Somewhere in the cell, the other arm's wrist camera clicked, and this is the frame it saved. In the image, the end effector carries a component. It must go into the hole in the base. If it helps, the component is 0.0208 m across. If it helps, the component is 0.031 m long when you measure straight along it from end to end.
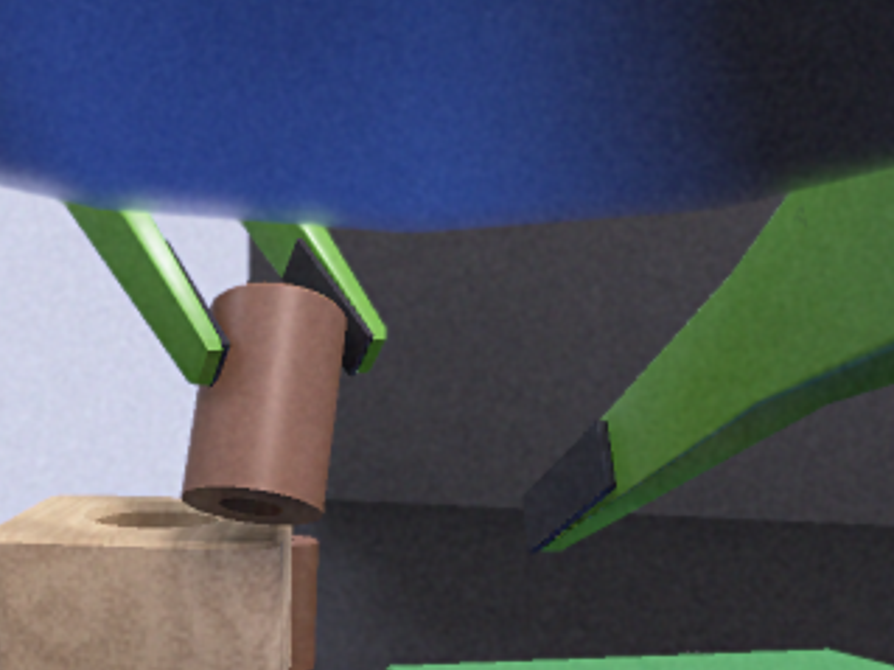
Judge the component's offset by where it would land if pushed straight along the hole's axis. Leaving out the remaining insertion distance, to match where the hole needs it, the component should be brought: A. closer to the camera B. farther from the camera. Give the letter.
B
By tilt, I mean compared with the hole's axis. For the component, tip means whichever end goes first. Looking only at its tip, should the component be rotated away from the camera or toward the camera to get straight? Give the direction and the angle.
Away from the camera, 24°
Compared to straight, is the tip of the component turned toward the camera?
Yes
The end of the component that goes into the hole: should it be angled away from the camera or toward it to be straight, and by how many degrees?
Away from the camera, 24°
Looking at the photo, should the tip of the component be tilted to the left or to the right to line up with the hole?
To the right.
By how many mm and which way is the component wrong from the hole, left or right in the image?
14.8 mm right
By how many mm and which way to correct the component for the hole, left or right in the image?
14.8 mm left
